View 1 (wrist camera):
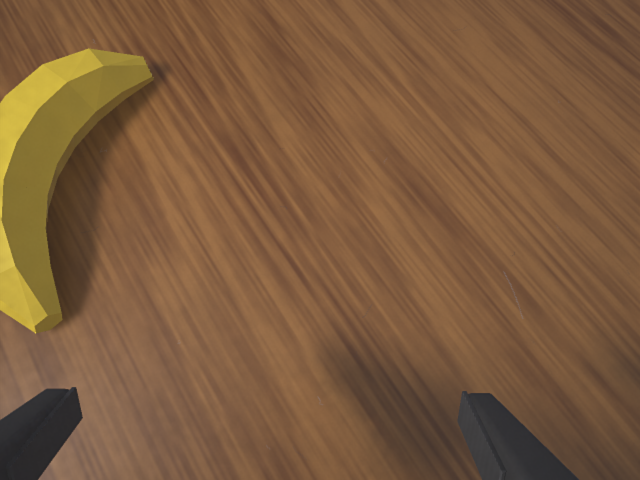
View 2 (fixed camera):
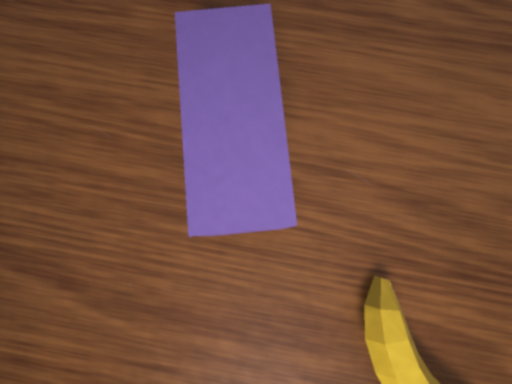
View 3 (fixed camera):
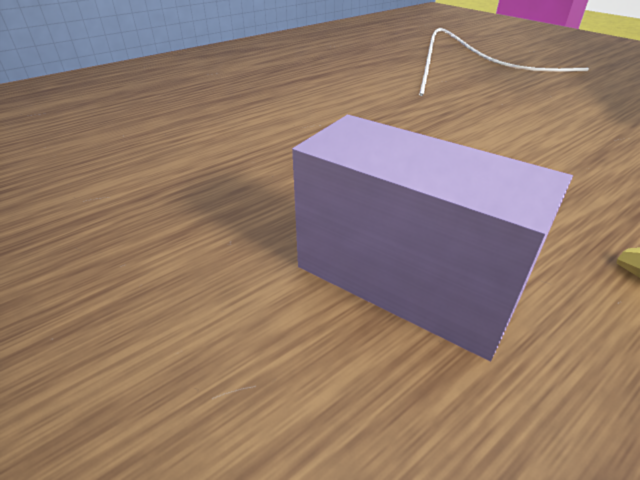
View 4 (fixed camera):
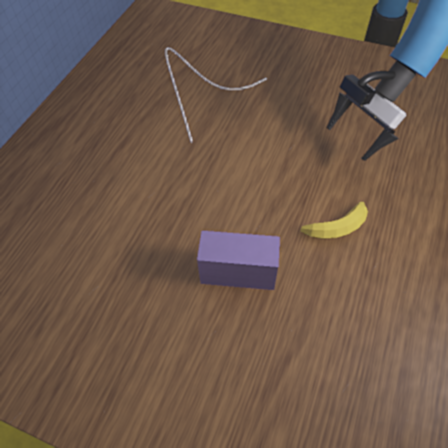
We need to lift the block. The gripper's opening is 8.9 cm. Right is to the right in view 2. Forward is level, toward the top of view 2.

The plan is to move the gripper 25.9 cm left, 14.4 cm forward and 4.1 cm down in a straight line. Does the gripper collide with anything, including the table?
Yes.
